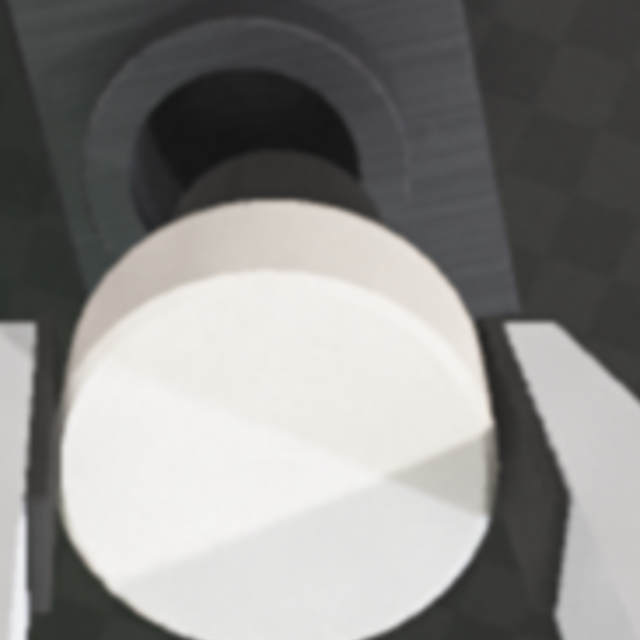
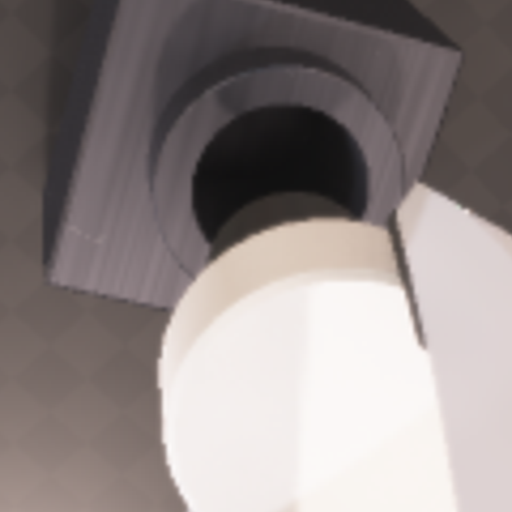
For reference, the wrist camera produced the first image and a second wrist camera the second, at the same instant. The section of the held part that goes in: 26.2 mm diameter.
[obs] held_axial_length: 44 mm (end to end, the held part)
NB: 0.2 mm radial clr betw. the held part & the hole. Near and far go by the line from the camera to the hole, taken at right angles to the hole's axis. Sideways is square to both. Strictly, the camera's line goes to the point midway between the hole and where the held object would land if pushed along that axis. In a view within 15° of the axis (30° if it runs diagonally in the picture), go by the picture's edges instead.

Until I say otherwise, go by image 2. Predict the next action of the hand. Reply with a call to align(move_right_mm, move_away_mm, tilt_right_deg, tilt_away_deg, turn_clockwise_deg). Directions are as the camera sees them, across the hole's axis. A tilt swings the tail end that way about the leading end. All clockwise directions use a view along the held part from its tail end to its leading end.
align(3.3, -2.6, 2, 1, 0)
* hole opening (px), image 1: (244, 177)
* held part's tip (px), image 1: (276, 252)
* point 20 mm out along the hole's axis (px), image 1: (236, 244)
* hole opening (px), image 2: (281, 190)
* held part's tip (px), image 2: (290, 273)
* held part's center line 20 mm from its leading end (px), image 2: (309, 336)
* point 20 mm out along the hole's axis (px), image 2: (303, 240)
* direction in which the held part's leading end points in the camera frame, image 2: [-0.07, -0.37, 0.93]
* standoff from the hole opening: 22.2 mm
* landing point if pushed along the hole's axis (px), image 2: (267, 214)
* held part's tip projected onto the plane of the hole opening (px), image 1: (281, 178)
